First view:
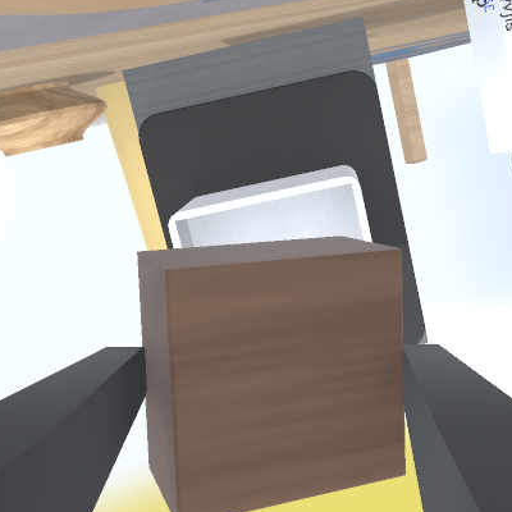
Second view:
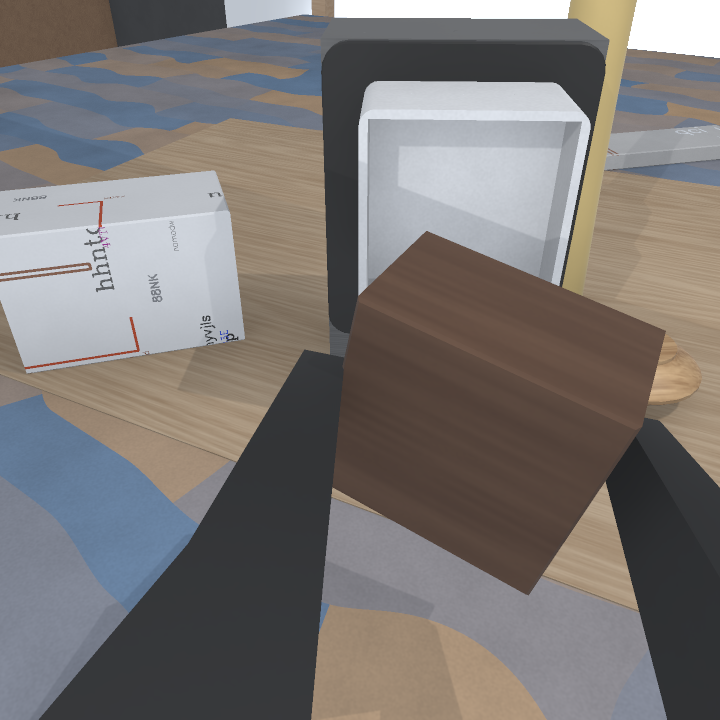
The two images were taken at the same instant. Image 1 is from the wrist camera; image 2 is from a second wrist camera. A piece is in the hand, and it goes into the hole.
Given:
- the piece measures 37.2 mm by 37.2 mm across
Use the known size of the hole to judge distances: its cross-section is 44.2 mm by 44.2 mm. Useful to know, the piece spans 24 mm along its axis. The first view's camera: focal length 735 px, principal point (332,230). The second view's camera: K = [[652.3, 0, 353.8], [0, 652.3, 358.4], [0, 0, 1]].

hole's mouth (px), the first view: (283,287)
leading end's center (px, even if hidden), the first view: (248,346)
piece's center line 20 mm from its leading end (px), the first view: (287,375)
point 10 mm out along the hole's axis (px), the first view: (280,299)
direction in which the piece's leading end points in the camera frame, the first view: [-0.41, -0.08, 0.91]
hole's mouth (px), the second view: (464,220)
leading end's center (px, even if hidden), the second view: (500,370)
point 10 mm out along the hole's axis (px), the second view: (468,238)
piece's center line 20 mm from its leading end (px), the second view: (458,443)
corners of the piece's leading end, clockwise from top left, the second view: (429,233), (661,330), (563,490), (381,399)
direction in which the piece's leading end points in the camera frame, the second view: [0.47, -0.51, 0.72]
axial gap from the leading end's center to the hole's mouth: 52.3 mm
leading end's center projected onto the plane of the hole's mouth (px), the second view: (471,237)
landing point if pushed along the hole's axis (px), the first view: (270,273)
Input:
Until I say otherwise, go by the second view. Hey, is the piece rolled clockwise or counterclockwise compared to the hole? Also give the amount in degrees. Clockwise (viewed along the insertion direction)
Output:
clockwise, 11.8 deg
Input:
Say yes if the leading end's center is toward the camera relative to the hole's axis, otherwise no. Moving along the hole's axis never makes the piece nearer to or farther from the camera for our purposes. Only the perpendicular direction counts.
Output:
no
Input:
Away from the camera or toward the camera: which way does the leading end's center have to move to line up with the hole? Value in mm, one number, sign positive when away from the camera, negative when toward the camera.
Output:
-4.6
